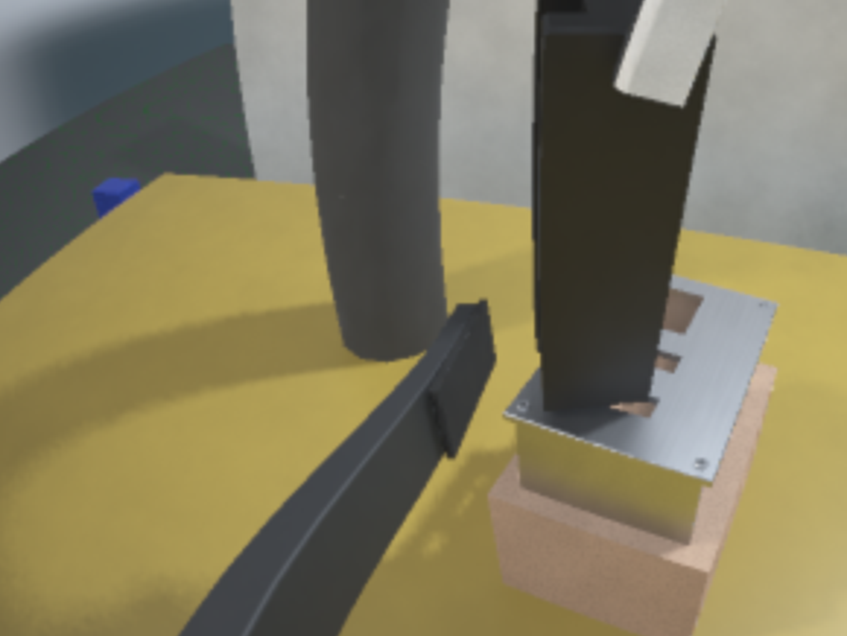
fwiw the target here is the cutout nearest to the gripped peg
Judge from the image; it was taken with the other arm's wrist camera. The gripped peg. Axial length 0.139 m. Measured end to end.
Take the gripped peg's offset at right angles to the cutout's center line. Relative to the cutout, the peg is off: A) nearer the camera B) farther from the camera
A
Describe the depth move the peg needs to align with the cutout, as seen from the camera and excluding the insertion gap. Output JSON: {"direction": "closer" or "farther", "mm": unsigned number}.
{"direction": "farther", "mm": 4.3}
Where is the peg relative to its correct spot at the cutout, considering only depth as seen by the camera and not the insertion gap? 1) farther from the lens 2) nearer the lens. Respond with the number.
2
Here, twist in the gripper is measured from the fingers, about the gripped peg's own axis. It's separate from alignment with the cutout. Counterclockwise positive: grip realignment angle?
+8°
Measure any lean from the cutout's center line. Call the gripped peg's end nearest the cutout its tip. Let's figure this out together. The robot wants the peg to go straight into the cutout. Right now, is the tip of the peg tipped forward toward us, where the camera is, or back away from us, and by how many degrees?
Back away from us, 11 degrees.
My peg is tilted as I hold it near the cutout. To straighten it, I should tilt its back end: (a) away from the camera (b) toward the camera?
a
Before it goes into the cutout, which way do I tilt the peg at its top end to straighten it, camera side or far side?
Far side
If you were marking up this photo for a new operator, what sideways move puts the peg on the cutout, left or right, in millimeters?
Right, 11.6 mm
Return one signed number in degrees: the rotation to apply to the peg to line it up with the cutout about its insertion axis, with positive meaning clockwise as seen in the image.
32
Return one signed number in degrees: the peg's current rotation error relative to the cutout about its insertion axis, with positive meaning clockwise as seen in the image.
-32
